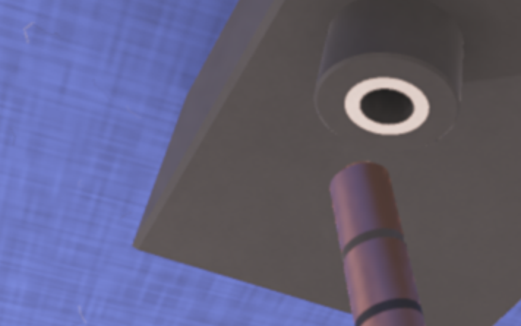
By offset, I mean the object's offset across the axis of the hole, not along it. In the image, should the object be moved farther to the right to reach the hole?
Yes
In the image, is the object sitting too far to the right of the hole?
No
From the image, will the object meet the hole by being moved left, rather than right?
No
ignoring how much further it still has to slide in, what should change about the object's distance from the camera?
make it farther
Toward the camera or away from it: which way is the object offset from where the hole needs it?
Toward
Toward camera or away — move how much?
1.9 mm away from the camera.
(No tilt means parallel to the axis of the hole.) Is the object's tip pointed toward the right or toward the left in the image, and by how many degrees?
Toward the left, 17°
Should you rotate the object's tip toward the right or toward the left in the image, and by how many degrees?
Toward the right, 17°
